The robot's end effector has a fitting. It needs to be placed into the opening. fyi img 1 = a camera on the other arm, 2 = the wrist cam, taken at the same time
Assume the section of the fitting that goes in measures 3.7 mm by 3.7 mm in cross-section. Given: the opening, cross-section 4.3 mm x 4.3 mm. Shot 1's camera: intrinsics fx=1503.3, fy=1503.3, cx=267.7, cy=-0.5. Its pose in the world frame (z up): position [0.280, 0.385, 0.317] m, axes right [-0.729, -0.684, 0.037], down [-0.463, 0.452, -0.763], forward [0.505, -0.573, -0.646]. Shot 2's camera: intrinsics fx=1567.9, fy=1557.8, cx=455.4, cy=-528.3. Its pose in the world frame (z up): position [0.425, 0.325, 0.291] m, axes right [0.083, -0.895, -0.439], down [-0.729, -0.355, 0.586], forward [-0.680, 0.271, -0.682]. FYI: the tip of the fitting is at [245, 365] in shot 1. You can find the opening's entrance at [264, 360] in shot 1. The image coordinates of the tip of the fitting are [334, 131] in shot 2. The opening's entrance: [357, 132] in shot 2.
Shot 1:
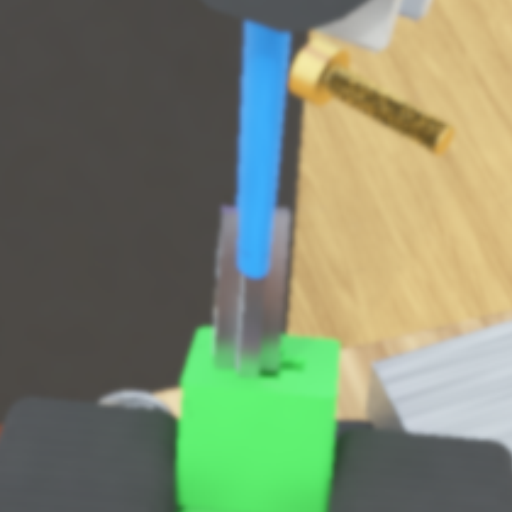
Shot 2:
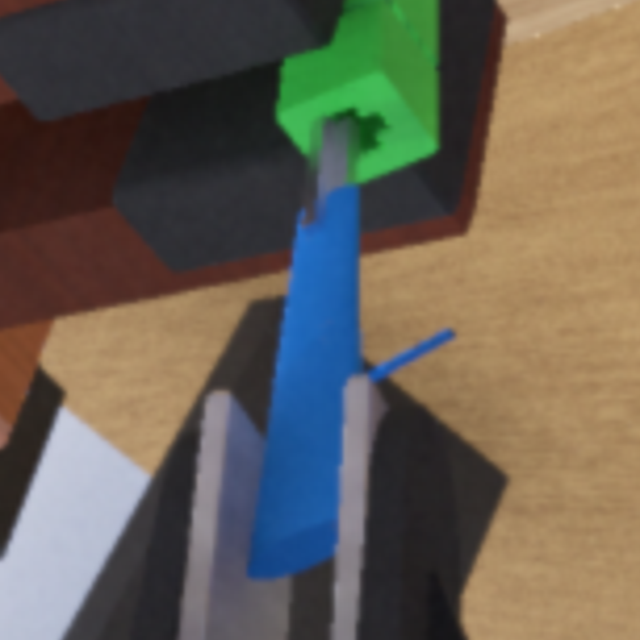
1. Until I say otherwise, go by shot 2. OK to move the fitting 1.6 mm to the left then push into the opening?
No. That move goes the wrong way. Twist the fitting 9 degrees clockwise, as seen from its tail end. Shift the fitting 1.6 mm to the right. Then guide it straight in.

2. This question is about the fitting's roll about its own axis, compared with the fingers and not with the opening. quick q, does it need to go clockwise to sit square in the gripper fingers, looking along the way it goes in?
yes

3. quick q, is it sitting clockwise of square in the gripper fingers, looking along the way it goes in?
no
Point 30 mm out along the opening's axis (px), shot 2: [332, 576]
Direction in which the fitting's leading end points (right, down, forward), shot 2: [-0.01, -0.40, 0.92]
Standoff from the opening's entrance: 0.2 mm
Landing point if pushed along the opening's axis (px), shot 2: [334, 130]
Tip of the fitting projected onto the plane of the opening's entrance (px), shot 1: [245, 368]
